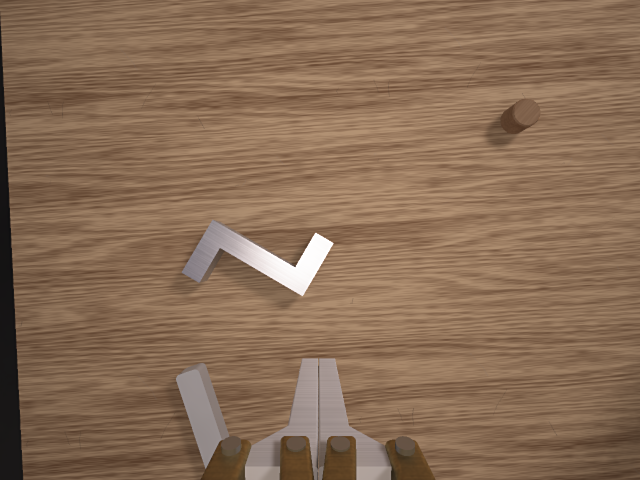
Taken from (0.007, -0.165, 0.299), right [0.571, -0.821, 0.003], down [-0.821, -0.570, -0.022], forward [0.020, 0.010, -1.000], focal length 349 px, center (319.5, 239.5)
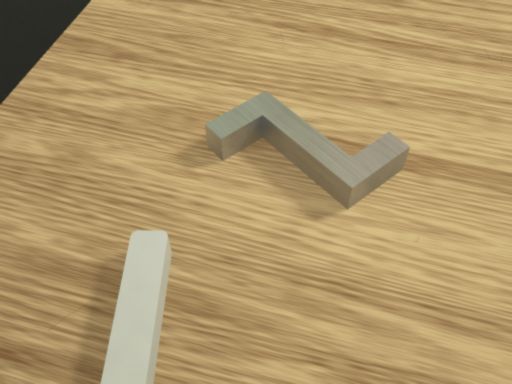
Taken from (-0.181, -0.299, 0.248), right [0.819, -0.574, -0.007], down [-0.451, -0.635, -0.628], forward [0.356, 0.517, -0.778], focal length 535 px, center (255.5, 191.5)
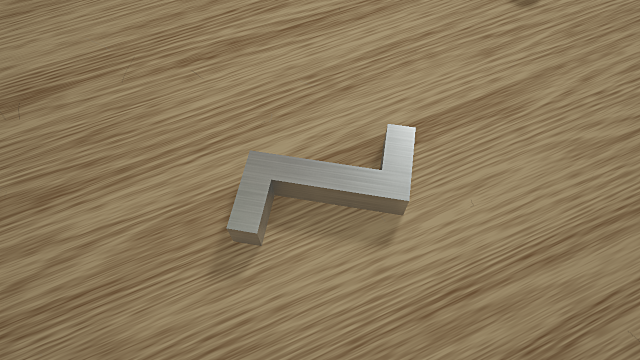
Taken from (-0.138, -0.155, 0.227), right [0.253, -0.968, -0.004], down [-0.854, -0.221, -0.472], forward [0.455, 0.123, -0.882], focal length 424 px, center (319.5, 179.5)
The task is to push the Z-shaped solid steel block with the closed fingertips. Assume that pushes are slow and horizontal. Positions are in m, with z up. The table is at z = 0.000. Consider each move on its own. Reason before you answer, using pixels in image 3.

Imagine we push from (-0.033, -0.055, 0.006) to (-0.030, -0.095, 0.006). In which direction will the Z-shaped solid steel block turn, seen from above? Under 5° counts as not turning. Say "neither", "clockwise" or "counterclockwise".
Center of mass: (326, 183)
Path: (204, 166) to (269, 176)
The line of the push goes through the center of mass.
That leaves almost no lever to turn it.
Answer: neither

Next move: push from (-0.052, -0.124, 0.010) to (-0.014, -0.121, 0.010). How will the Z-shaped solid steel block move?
Center of mass: (326, 183)
Path: (307, 219) to (319, 160)
Looking along the push, its line passes 0.007 m left of the center of mass.
Pushing on the left turns it clockwise.
Answer: It slides, and turns clockwise by about 15° (seen from above).
